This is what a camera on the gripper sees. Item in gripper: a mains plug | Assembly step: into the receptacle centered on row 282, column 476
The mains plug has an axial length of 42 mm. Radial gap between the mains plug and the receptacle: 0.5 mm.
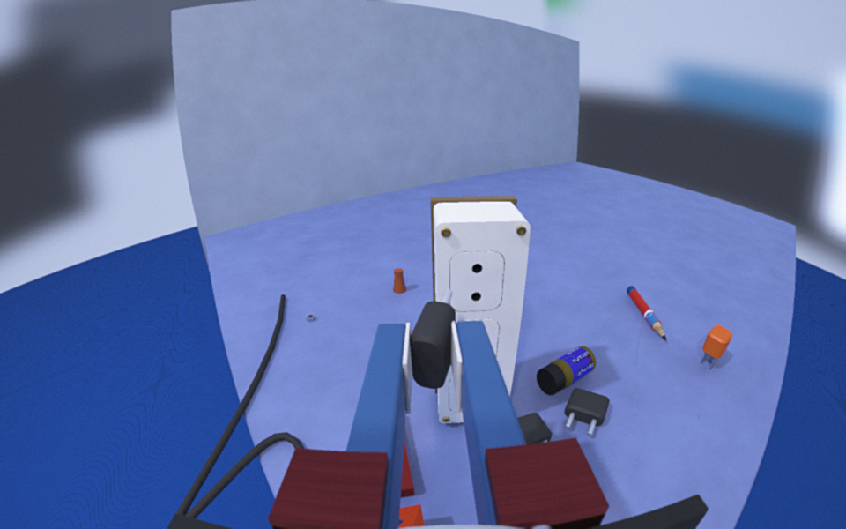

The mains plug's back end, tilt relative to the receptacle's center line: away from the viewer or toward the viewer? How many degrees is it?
4° away
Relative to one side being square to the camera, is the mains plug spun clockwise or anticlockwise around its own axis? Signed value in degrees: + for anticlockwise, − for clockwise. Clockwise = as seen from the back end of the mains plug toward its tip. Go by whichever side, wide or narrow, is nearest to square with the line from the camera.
17
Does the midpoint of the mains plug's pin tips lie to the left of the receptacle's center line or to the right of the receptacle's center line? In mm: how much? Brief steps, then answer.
Tip at x=449, y=306, receptacle at x=476, y=282
Gap along the axis ≈ 29.8 mm
Pushed straight in, it lands at x=445, y=279
Its miss has a component of 29.8 px to the left
Scale that way ≈ 1.7 px/mm
Offset = 29.8 / 1.7 = 17.5 mm
Answer: 17.5 mm left
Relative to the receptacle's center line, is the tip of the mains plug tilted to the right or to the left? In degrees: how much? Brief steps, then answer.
Tip at x=449, y=306
30 mm back along its center line: x=433, y=347
If it were straight, that would be at x=453, y=342
The difference has a component of 21.5 px to the left
At about 2.22 px/mm, that's 21.5 / 2.22 = 9.7 mm
Its back end leans asin(9.7 / 30) = 19° that way, so its tip points to the right
Answer: 19° right
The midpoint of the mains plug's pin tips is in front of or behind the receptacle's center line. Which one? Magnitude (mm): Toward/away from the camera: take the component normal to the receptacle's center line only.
6.4 mm in front
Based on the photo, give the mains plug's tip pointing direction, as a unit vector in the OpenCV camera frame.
[0.29, -0.54, 0.79]
